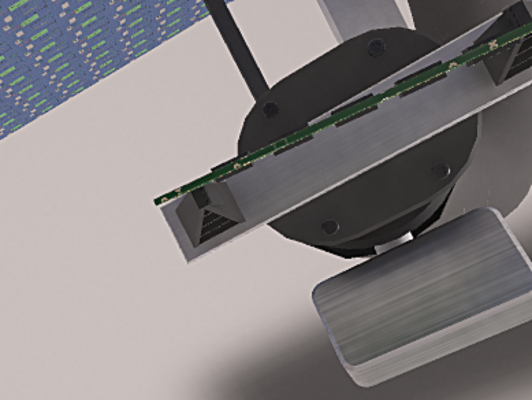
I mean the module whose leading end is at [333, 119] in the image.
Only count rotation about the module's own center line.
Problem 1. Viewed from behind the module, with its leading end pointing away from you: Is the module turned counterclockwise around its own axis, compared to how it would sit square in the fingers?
Yes

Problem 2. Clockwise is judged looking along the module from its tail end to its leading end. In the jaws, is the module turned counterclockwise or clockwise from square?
Counterclockwise
